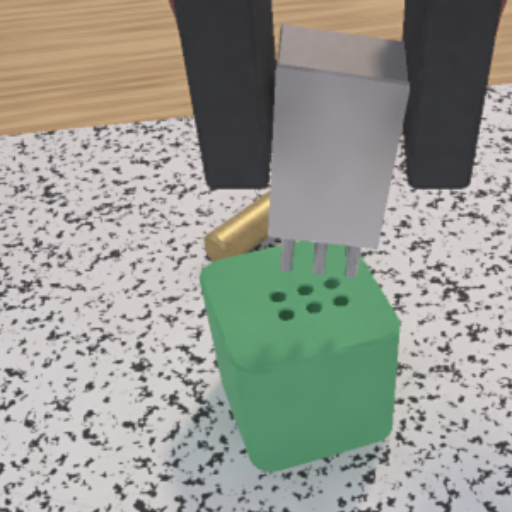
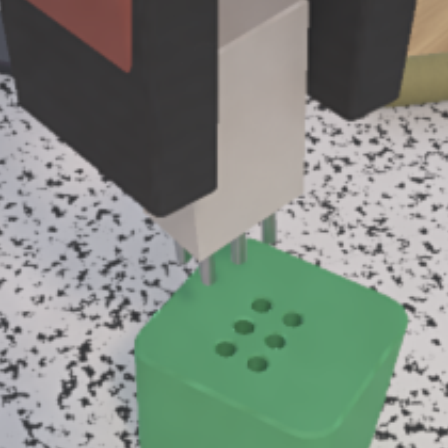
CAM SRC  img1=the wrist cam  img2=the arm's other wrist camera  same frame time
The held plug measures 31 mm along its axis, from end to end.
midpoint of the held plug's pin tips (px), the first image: (318, 260)
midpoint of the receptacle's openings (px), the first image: (309, 297)
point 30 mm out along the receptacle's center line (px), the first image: (298, 128)
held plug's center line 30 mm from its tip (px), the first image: (343, 58)
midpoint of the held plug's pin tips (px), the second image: (226, 248)
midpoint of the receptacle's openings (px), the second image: (259, 332)
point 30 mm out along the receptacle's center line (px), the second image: (282, 131)
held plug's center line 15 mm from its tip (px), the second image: (218, 148)
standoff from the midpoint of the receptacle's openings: 11.9 mm
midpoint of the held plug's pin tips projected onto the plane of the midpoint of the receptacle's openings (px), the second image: (222, 317)
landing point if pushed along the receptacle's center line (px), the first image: (321, 318)
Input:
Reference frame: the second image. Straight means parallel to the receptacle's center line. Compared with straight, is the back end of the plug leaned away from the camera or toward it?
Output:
Toward the camera
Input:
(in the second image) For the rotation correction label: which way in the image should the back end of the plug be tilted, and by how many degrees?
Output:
Right, 6°
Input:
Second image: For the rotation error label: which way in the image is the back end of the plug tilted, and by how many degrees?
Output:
Left, 6°
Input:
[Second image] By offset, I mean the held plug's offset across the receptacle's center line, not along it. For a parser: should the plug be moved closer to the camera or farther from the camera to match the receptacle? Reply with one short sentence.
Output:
It should be moved closer to the camera.
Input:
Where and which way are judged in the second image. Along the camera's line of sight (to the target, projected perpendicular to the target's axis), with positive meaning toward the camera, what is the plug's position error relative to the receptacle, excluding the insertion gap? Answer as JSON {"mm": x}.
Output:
{"mm": -2.4}
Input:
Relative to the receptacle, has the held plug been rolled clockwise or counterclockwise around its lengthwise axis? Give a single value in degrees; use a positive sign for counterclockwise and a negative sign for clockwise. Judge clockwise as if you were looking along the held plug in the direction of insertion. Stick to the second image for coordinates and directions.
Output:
-20
